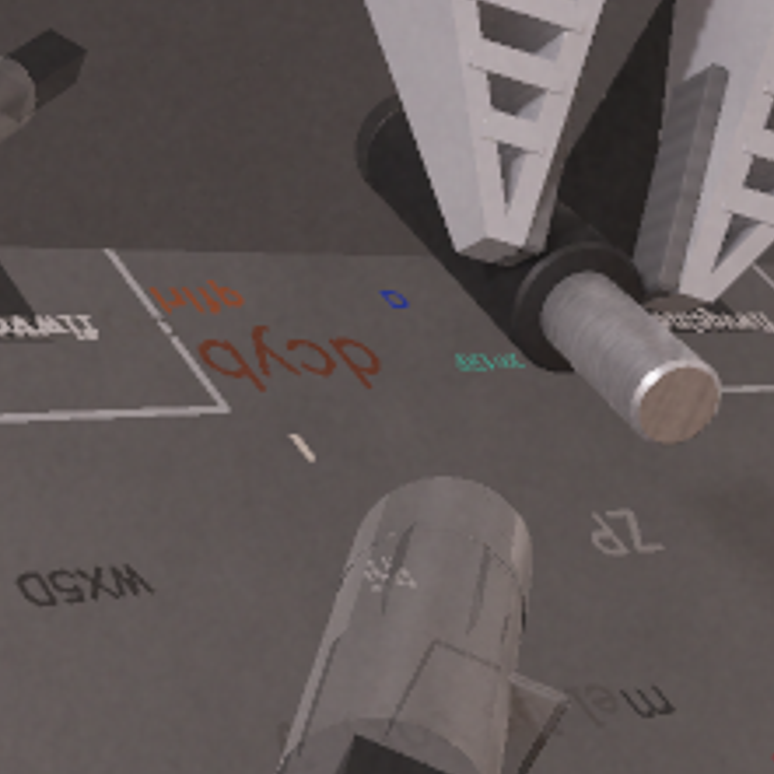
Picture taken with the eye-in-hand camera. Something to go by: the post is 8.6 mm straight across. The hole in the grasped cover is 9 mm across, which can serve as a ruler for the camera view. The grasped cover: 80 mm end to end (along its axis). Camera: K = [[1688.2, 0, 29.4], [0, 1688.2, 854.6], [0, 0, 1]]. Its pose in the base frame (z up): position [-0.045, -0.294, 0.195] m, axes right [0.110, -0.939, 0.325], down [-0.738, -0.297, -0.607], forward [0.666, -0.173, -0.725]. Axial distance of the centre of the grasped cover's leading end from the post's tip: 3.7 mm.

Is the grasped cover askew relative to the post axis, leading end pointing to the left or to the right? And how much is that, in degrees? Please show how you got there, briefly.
Leading end at (441, 559)
30 mm back along its center line: (404, 709)
If it were straight, that would be at (535, 715)
The difference has a component of 124.5 px to the left
At about 11.88 px/mm, that's 124.5 / 11.88 = 10.5 mm
Its rear end leans asin(10.5 / 30) = 20° that way, so its leading end points to the right
Answer: Right, 20°

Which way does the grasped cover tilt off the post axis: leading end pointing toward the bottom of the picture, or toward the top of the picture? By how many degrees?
0°

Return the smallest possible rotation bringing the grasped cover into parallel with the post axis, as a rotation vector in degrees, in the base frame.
[4, 7, 19]

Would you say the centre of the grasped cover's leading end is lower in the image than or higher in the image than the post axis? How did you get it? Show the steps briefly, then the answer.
Leading end at (441, 559), post at (678, 405)
Gap along the axis ≈ 3.7 mm
Pushed straight on, it lands at (432, 542)
Its miss has a component of 134.6 px toward the bottom of the picture
Scale that way ≈ 9.94 px/mm
Offset = 134.6 / 9.94 = 13.5 mm
Answer: Lower

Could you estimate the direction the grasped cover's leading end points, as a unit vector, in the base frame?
[0.96, -0.25, -0.13]
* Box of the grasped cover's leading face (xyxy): [353, 475, 532, 637]
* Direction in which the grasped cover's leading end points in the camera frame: [0.29, -0.55, 0.78]
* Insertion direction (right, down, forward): [-0.06, -0.57, 0.82]
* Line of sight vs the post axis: 31°
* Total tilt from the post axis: 20°
